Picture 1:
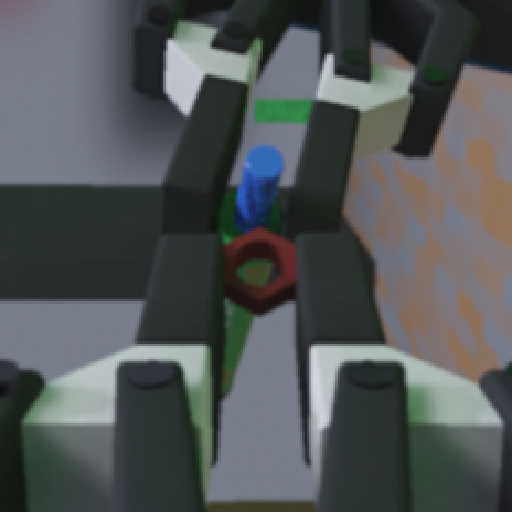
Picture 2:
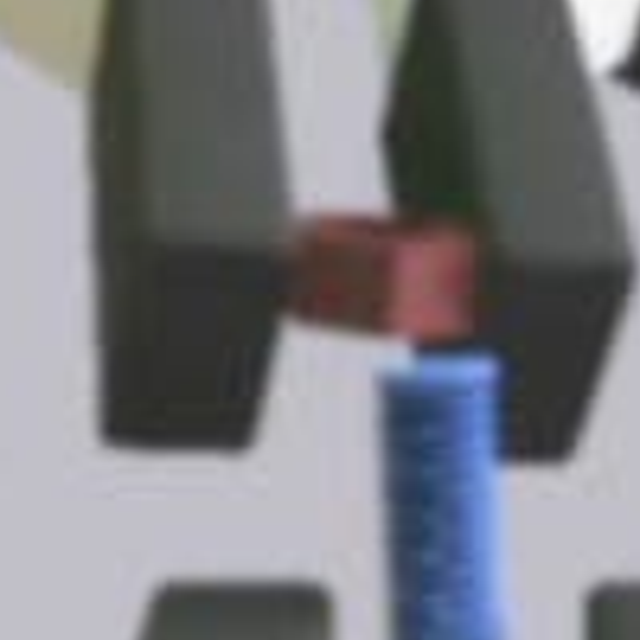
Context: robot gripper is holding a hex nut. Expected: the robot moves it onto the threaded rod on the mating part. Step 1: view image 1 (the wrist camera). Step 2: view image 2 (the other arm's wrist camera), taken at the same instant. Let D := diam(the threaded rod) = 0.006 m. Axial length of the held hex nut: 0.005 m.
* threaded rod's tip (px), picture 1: [265, 161]
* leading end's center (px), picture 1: [259, 281]
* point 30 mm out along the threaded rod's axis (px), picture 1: [294, 46]
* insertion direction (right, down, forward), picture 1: [-0.09, 0.54, 0.83]
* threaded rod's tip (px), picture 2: [431, 367]
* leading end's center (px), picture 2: [370, 320]
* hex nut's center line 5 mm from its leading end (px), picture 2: [378, 229]
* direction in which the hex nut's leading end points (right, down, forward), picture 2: [-0.09, 0.99, 0.13]
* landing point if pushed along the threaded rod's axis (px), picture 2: [371, 340]
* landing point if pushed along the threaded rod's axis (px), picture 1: [258, 284]
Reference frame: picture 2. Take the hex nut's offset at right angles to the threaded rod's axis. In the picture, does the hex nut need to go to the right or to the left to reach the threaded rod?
It needs to go to the right.
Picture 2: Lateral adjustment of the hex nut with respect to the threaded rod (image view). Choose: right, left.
Right
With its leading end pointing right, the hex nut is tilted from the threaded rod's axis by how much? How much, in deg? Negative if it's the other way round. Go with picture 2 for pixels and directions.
-8
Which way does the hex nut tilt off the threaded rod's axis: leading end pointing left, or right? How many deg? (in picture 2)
left, 8°
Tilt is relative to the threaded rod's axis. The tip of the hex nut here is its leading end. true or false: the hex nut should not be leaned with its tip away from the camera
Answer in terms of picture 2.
true
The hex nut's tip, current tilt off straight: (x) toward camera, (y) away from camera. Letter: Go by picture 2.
y
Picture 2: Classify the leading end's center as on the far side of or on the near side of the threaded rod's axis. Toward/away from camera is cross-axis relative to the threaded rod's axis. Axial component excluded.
far side
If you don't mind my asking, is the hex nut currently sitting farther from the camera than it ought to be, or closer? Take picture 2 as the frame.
farther
